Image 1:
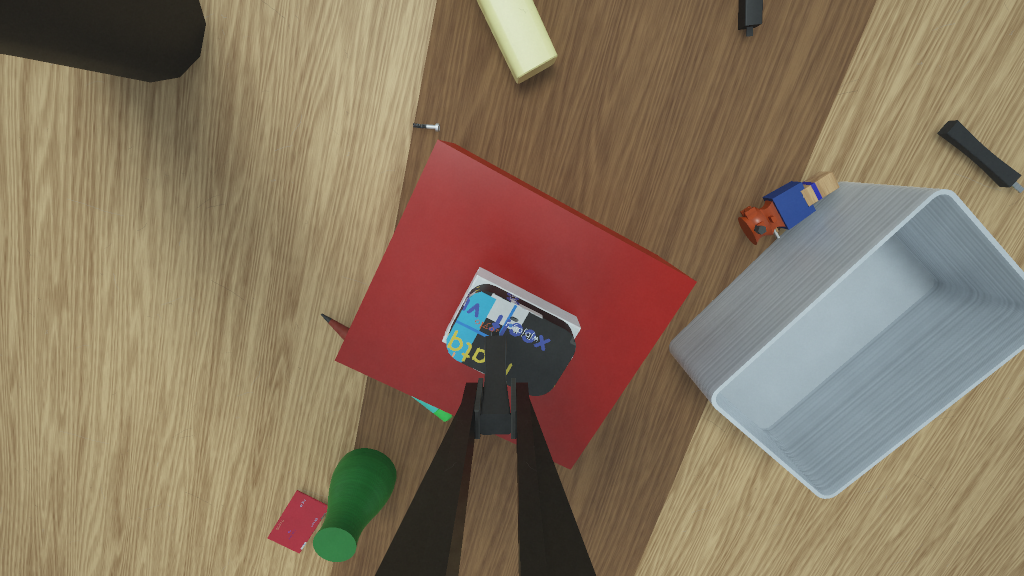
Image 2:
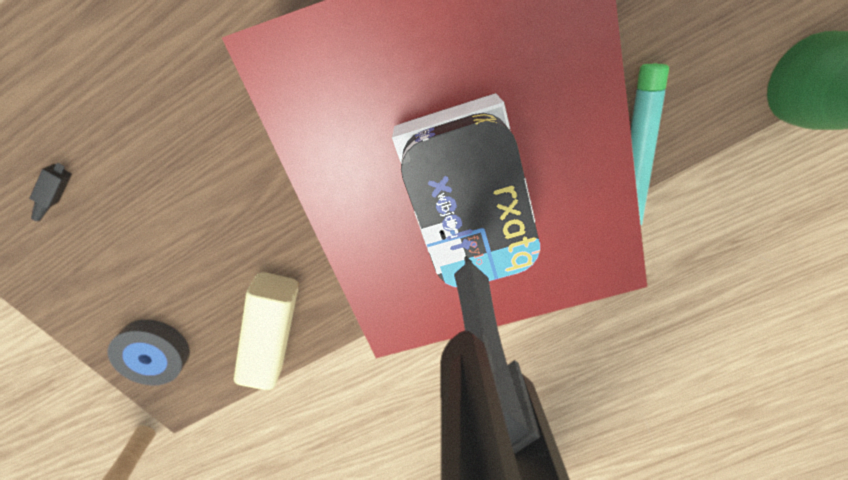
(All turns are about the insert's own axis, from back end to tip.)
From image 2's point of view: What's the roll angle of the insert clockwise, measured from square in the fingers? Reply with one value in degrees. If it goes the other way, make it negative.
0
